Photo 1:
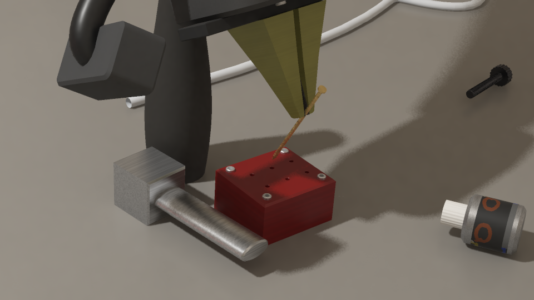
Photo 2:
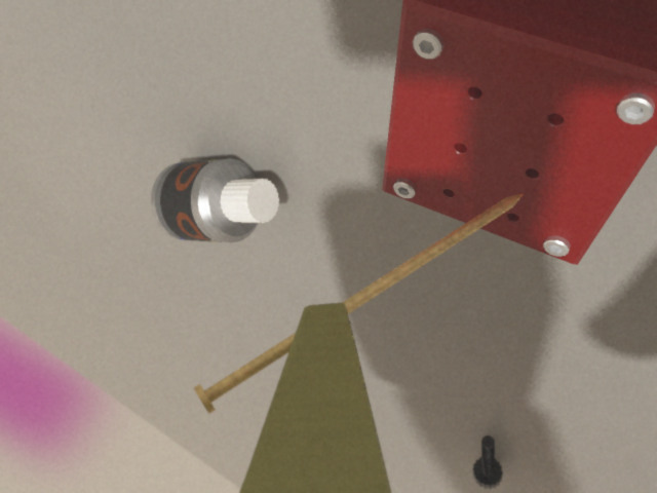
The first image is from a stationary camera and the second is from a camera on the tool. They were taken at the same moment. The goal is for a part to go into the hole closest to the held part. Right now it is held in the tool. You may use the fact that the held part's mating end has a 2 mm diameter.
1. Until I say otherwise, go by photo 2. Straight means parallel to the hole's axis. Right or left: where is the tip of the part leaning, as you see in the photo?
right
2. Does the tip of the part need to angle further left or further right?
Further left
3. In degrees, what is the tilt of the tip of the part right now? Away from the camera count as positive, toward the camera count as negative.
-3°
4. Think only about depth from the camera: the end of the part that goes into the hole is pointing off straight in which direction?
Toward the camera
